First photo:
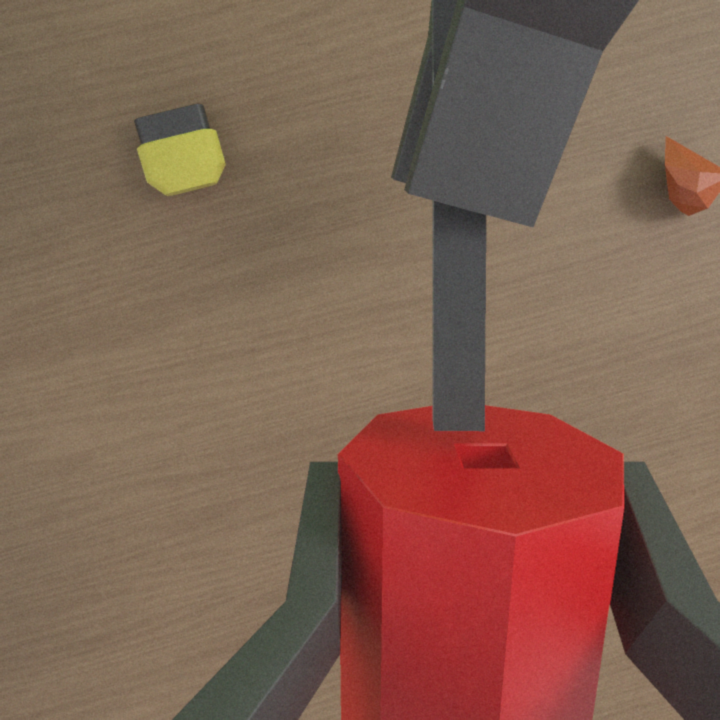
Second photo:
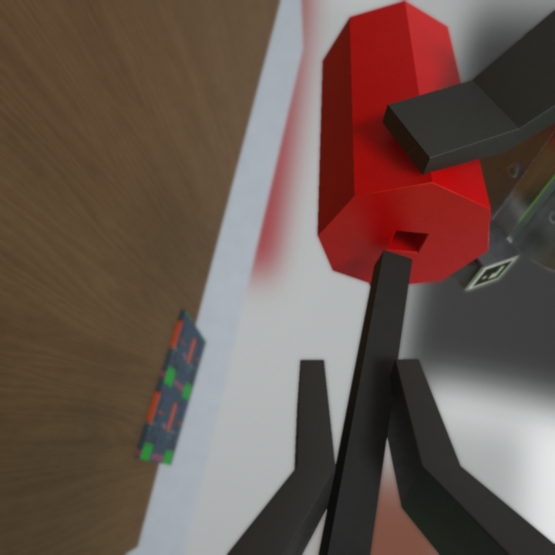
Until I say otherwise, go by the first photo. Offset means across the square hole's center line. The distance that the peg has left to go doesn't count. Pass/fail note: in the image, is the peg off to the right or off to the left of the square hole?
Off to the left
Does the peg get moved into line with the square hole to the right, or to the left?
right
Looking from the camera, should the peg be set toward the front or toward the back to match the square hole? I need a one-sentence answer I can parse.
It should be set toward the front.
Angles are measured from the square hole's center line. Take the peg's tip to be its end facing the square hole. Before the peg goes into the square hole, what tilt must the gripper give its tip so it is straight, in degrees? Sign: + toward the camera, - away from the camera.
-10.9°
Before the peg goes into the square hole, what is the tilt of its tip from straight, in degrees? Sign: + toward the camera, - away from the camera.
+10.9°
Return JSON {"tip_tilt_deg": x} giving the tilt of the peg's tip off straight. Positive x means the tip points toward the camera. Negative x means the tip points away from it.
{"tip_tilt_deg": 10.9}
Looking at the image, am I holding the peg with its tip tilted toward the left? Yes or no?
No
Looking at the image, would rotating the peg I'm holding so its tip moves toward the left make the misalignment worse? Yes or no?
No
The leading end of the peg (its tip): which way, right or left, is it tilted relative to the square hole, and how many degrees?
Right, 3.0°
